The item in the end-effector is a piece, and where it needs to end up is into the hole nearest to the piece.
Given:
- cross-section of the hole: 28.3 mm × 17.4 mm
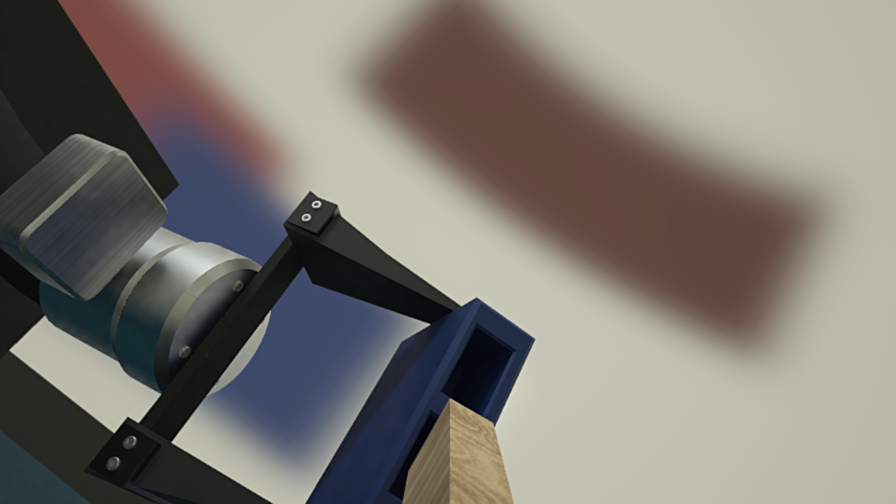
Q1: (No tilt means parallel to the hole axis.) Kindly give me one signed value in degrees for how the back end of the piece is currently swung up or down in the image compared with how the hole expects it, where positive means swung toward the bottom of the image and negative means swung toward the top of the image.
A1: +19°
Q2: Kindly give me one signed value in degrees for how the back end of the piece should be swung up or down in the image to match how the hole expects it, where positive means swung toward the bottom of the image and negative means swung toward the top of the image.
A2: -19°
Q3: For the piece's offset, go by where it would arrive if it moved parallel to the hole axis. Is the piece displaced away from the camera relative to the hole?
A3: Yes
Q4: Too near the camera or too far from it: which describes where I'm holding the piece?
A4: Too far from it.
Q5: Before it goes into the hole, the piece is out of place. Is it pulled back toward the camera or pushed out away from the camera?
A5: Pushed out
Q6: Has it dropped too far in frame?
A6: No
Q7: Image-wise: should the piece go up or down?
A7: Down
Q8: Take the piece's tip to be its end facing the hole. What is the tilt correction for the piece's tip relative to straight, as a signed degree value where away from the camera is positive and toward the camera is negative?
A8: -24°
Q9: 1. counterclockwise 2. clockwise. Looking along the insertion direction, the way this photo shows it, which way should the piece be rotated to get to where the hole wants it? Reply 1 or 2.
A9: 2
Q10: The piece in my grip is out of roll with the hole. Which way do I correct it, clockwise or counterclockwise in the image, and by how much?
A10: Clockwise, by 4°.
